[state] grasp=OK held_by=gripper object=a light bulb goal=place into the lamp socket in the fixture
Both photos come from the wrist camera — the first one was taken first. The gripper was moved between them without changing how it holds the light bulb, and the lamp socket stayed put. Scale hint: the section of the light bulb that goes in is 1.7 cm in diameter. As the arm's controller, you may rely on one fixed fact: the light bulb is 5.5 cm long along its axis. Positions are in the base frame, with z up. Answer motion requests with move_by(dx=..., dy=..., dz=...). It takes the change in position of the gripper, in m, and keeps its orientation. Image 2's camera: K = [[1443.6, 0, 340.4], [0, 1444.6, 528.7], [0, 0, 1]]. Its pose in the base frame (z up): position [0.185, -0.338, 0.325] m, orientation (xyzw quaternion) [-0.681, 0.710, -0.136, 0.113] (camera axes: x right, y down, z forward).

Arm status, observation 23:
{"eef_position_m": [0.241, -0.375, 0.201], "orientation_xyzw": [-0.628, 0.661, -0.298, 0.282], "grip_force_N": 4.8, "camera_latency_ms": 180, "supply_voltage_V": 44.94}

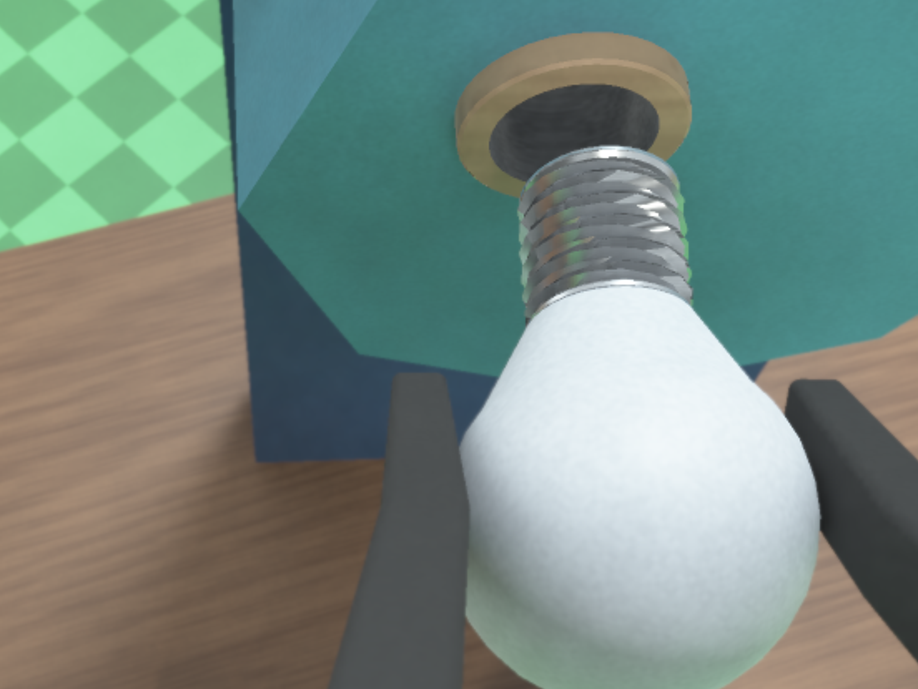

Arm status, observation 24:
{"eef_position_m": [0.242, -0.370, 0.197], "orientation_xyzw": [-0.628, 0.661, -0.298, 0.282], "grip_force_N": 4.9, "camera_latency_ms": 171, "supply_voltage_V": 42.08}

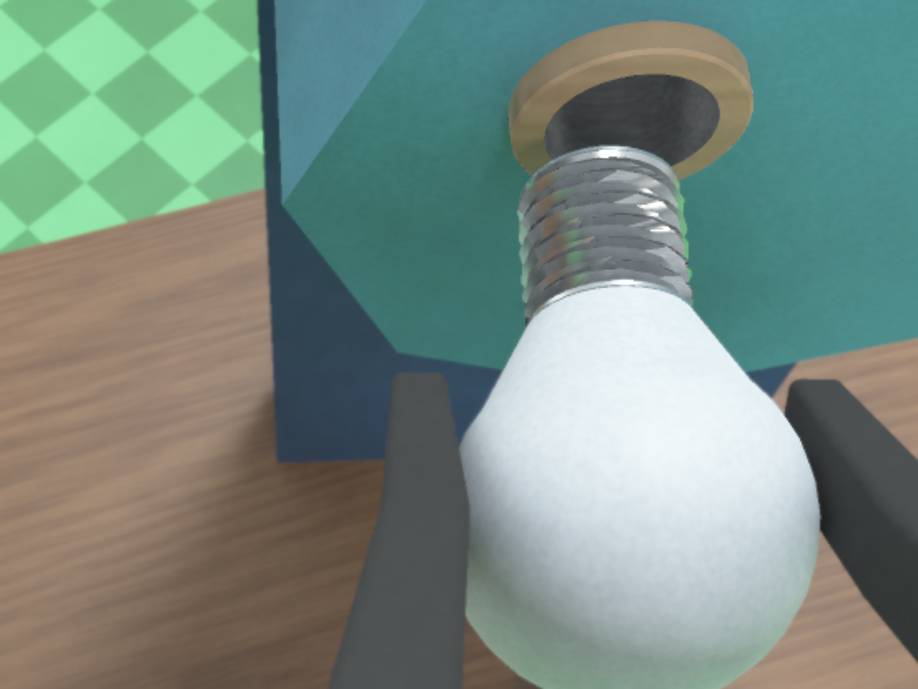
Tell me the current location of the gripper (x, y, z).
[0.242, -0.370, 0.197]
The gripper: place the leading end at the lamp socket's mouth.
move_by(dx=0.008, dy=-0.004, dz=0.000)
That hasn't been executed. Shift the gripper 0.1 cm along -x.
move_by(dx=-0.001, dy=0.000, dz=0.000)
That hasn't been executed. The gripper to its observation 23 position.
move_by(dx=-0.001, dy=-0.005, dz=0.004)
